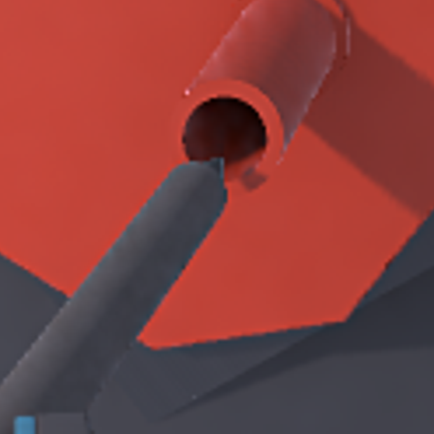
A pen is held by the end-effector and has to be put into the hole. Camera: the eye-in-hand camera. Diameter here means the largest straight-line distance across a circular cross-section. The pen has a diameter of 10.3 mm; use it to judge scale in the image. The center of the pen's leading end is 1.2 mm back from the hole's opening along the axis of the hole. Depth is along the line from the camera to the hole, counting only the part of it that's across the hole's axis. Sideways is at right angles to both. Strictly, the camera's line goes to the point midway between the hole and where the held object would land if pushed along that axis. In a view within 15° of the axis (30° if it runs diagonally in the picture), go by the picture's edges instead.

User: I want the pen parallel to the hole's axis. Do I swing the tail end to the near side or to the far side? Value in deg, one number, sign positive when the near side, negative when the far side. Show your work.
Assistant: Leading end at [220, 160]
50 mm back along its center line: [122, 293]
If it were straight, that would be at [129, 308]
The difference has a component of 8.8 px to the near side
At about 6.54 px/mm, that's 8.8 / 6.54 = 1.3 mm
Its tail end leans asin(1.3 / 50) = 1° that way, so its leading end points to the far side
Final answer: -1
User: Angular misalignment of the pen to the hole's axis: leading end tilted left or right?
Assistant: right
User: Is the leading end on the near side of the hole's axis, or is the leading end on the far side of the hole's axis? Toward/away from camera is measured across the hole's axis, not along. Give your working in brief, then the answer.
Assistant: Leading end at [220, 160], hole at [224, 139]
Gap along the axis ≈ 1.2 mm
Pushed straight in, it lands at [222, 157]
Its miss has a component of 16.0 px to the far side
Scale that way ≈ 6.18 px/mm
Offset = 16.0 / 6.18 = 2.6 mm
Final answer: far side
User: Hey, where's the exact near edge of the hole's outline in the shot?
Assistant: [247, 102]
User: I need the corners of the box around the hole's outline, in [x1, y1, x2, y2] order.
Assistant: [182, 96, 267, 181]
